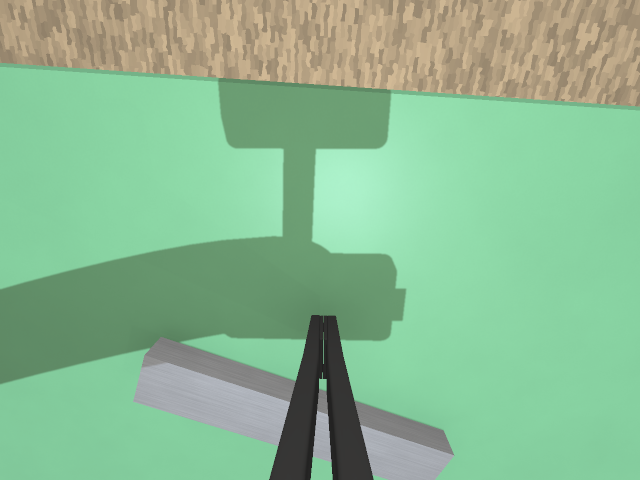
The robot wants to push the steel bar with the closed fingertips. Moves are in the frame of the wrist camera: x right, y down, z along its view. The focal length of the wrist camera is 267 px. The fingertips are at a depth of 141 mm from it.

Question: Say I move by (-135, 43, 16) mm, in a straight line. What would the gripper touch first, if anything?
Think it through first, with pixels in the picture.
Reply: Path of the gripper's tip: (323, 334) to (93, 396)
Height above the table: 10 mm to 10 mm
After 52 mm, a finger hits the steel bar at (221, 380).
Answer: The steel bar
